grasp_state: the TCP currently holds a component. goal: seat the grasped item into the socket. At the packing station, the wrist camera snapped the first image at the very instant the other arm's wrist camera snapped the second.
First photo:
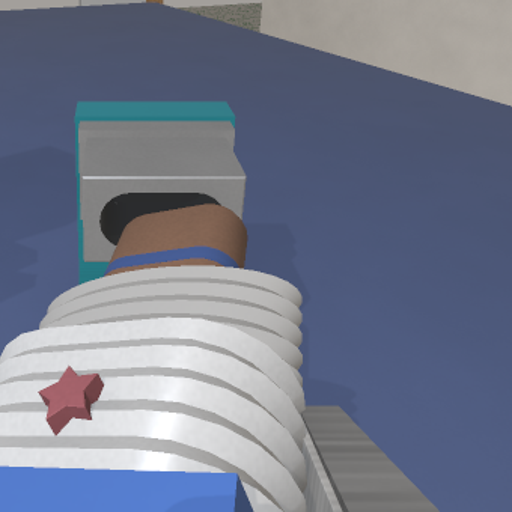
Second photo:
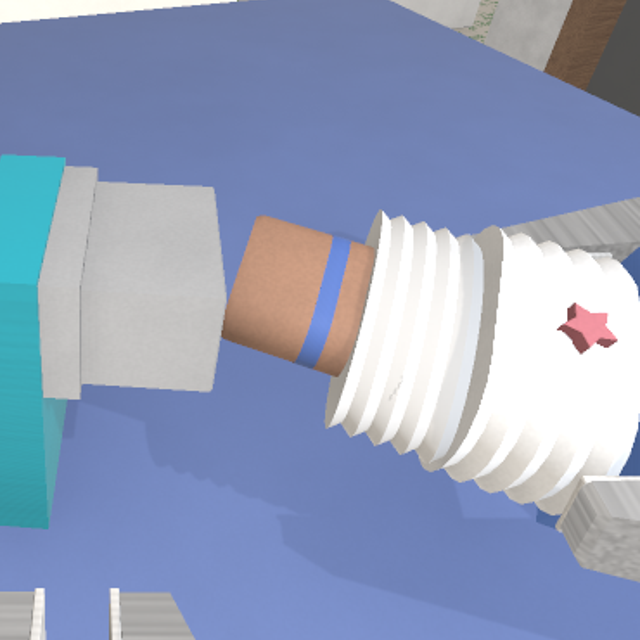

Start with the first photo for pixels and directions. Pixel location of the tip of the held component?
(183, 234)
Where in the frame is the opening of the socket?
(162, 221)
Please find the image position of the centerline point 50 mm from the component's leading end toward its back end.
(121, 456)
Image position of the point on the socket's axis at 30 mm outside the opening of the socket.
(177, 310)
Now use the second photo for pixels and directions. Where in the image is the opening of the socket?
(213, 283)
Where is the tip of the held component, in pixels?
(237, 273)
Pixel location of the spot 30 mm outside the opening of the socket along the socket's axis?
(380, 293)
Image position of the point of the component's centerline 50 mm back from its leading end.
(517, 362)
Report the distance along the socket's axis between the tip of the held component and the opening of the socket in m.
0.0048 m
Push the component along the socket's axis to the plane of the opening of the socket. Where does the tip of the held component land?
(212, 272)
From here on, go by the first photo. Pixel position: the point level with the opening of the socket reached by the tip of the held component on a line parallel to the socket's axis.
(180, 223)
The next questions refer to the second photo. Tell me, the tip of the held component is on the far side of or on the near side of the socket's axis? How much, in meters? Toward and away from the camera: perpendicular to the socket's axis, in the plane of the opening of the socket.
Far side, 0.0034 m
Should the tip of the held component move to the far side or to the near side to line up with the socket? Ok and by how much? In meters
Near side, 0.0034 m
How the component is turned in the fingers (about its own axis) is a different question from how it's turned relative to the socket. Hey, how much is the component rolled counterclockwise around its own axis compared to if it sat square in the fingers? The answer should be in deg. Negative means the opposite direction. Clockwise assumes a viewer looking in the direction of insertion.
22
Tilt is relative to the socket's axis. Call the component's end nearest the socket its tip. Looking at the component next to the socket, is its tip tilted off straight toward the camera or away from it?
Its tip is tilted off away from the camera.
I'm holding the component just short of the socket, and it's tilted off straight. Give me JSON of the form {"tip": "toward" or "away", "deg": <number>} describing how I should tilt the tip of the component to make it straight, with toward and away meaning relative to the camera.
{"tip": "toward", "deg": 9}
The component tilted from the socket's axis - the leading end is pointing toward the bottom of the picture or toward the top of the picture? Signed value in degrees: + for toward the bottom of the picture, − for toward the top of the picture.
-15
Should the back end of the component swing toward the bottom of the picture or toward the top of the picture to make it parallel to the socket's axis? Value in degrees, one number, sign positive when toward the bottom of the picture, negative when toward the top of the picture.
-15
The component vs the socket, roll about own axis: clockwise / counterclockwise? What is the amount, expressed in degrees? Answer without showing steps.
Counterclockwise, 21°
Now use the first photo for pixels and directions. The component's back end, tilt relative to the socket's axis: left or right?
Left
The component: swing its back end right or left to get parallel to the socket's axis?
Right
